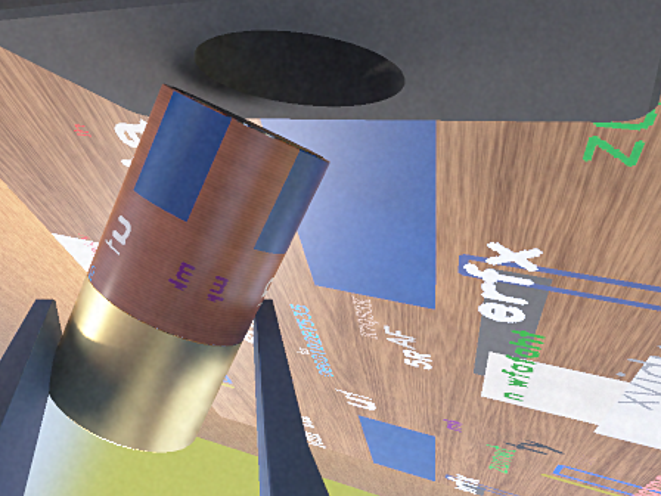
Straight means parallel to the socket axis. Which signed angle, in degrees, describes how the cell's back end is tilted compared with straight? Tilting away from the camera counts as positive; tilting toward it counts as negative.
+14°
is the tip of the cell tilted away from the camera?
no
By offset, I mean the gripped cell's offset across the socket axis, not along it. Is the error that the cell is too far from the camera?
Yes
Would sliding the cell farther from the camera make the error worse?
Yes
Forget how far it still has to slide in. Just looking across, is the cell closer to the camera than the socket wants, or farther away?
farther away
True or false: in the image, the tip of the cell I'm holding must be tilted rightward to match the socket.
False
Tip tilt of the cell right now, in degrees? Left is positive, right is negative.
-16°
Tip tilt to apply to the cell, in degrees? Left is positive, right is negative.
+16°
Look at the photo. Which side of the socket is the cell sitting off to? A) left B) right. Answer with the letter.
A
